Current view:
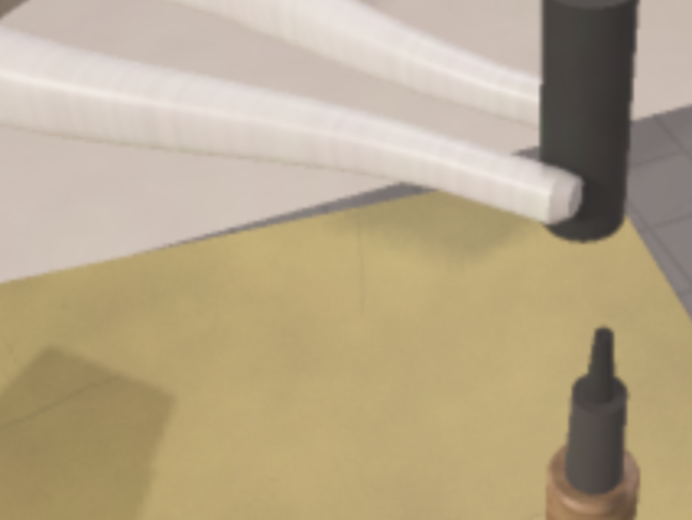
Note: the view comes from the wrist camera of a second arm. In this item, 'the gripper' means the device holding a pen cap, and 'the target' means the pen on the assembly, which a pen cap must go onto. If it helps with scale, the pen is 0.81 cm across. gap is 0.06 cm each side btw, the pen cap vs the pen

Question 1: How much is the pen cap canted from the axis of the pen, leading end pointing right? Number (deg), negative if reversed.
1
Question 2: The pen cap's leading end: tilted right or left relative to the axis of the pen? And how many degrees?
1° right
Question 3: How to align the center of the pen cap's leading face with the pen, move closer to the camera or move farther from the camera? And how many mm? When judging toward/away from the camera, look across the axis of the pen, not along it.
19.4 mm closer
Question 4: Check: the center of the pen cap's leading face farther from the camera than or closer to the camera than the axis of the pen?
Farther
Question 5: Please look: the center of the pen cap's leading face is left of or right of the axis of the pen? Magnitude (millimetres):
3.7 mm left
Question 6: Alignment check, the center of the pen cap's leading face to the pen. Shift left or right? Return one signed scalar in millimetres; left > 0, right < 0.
-3.7
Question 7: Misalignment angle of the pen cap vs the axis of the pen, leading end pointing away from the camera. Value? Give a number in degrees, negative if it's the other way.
-1
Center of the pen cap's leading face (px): (582, 216)
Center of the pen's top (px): (604, 333)
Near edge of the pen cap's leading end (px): (580, 244)
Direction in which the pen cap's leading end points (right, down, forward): [0.01, 0.74, 0.67]
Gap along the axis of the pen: 2.1 mm
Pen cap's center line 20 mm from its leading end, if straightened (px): (588, 92)
